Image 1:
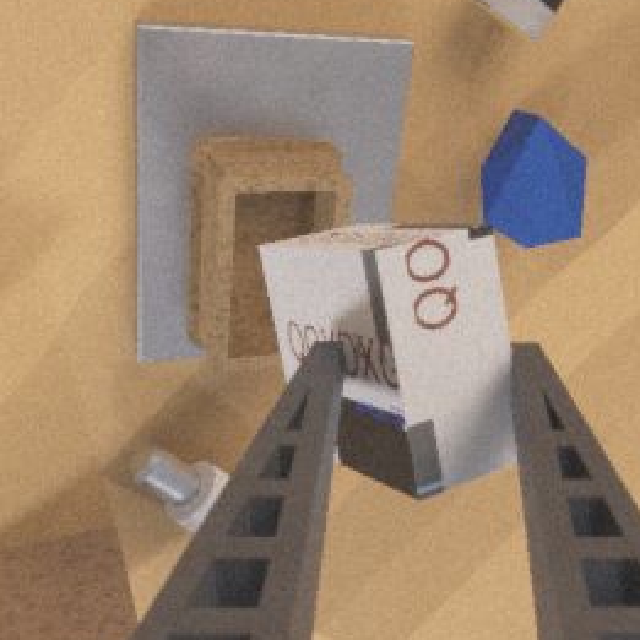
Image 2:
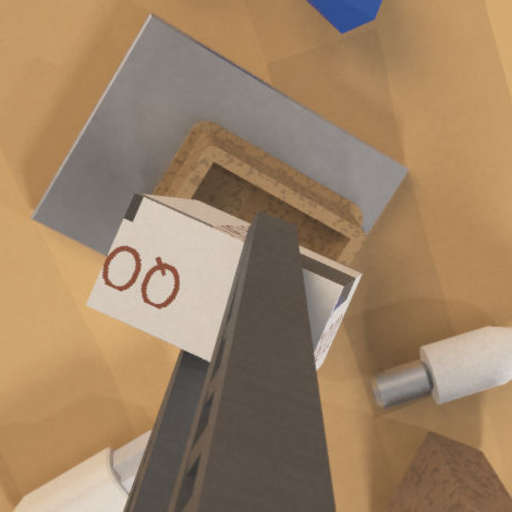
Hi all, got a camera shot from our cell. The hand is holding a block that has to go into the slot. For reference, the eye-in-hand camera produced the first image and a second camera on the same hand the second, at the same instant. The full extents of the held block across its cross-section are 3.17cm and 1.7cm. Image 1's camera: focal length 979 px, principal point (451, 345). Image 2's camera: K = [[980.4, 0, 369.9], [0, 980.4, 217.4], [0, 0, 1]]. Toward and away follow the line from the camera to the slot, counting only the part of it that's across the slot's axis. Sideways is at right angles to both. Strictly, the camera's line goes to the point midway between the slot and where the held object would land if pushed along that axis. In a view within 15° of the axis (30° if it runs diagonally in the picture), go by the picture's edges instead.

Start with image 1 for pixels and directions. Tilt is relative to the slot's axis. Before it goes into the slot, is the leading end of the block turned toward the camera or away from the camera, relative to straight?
away
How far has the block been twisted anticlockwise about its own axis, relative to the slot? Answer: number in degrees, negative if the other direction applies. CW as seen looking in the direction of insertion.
8.0
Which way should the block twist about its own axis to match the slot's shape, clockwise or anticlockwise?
Clockwise
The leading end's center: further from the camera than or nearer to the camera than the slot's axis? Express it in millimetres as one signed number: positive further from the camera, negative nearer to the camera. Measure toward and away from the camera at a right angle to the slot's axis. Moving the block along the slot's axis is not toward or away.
-3.3
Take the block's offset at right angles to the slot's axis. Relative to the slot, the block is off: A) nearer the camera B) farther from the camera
A
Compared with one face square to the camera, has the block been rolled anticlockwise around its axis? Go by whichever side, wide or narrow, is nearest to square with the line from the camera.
Yes
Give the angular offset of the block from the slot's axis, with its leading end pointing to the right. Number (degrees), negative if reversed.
-17.9
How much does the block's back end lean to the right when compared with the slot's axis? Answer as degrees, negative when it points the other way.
17.9
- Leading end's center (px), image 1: (328, 334)
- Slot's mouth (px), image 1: (281, 276)
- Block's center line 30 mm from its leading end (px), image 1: (427, 355)
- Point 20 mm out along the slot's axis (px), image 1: (314, 330)
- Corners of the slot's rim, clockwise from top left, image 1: (236, 192), (337, 191), (321, 350), (227, 358)
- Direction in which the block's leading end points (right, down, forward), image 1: [-0.54, -0.10, 0.84]
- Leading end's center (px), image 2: (260, 281)
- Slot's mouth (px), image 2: (260, 238)
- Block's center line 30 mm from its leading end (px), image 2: (224, 292)
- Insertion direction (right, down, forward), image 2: [-0.22, -0.30, 0.93]
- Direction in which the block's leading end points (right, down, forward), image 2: [0.06, 0.01, 1.00]
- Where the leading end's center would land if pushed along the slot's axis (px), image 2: (244, 232)
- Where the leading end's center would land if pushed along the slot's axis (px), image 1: (280, 258)
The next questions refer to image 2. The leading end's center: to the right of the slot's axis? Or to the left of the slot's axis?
Left
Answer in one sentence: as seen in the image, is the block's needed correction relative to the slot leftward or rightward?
Its needed correction is rightward.
